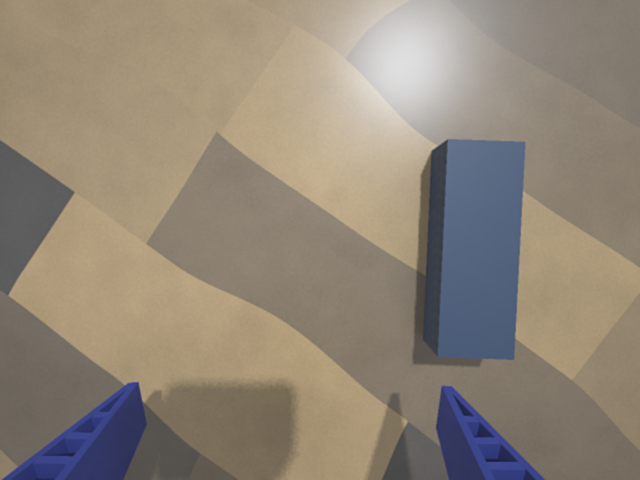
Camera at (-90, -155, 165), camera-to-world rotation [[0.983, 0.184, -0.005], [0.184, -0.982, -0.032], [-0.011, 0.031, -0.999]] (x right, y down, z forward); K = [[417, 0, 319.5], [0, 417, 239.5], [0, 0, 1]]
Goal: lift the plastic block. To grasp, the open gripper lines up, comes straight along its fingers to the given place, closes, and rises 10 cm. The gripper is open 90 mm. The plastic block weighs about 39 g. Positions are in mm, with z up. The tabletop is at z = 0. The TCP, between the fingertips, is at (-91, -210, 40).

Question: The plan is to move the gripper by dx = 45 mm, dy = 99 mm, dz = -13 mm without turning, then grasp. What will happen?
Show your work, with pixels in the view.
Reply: Open fingertips: (345, 119) and (621, 121)
Their height above the table: 27 mm
Way in: clear.
Between the pads: nothing. They close 2 mm short of it.
Answer: The fingers miss it, and close on air.
